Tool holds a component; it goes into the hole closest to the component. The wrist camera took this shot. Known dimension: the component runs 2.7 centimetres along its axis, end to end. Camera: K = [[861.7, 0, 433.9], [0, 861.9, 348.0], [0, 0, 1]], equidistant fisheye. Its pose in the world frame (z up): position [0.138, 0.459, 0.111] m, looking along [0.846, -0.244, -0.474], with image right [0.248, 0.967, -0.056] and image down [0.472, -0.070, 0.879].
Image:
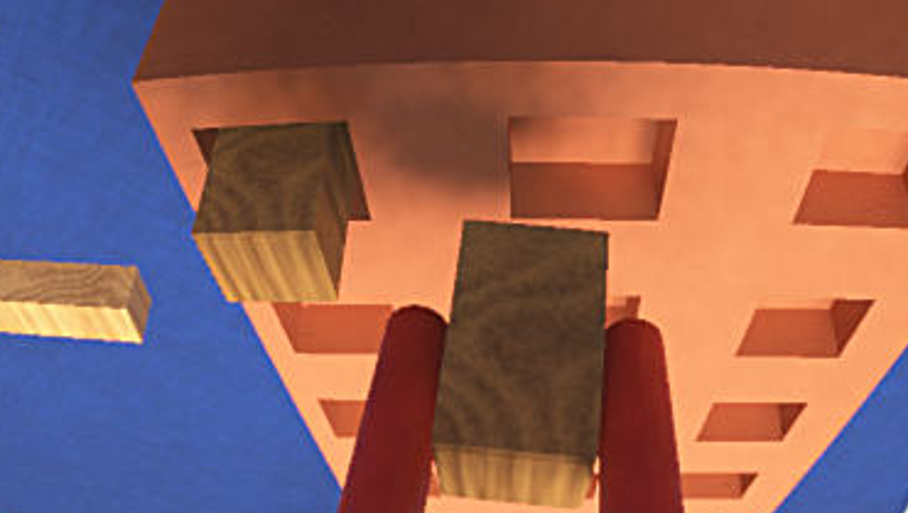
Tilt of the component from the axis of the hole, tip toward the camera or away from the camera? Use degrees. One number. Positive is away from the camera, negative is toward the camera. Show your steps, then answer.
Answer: Tip at [534, 261]
20 mm back along its center line: [518, 421]
If it were straight, that would be at [534, 420]
The difference has a component of 1.5 px away from the camera
At about 3.87 px/mm, that's 1.5 / 3.87 = 0.4 mm
Its rear end leans asin(0.4 / 20) = 1° that way, so its tip points toward the camera
Final answer: -1
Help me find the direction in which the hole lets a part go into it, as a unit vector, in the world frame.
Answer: [0.00, 0.00, -1.00]
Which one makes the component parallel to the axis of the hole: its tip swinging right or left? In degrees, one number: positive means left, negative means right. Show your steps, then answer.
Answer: Tip at [534, 261]
20 mm back along its center line: [518, 421]
If it were straight, that would be at [534, 420]
The difference has a component of 16.1 px left
At about 9.54 px/mm, that's 16.1 / 9.54 = 1.7 mm
Its rear end leans asin(1.7 / 20) = 5° that way, so its tip points right
Final answer: 5
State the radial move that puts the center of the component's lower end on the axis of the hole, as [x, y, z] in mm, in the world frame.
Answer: [7.1, 6.5, 0.0]
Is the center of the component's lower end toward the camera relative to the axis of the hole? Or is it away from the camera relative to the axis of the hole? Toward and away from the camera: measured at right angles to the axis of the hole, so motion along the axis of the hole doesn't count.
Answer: Toward
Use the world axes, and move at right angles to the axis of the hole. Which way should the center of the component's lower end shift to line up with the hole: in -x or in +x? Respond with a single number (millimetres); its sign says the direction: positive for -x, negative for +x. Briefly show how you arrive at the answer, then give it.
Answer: Move right ≈ 7.2 mm, along [0.11, 0.99, 0.00]
Move away from the camera ≈ 6.4 mm, along [0.99, -0.11, 0.00]
x: 7.2 × 0.11 + 6.4 × 0.99 = 7.1 mm
Final answer: -7.1
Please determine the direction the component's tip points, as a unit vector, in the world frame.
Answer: [-0.01, 0.09, -1.00]
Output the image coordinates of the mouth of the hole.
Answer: [589, 172]
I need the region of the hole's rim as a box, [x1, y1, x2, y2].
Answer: [508, 117, 678, 221]
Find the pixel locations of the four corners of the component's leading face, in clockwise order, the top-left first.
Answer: [469, 219], [603, 230], [591, 299], [472, 288]
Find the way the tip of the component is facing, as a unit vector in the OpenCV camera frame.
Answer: [0.14, -0.89, 0.44]
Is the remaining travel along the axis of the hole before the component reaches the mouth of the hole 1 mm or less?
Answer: No
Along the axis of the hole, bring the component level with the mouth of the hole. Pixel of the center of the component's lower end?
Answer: [532, 142]
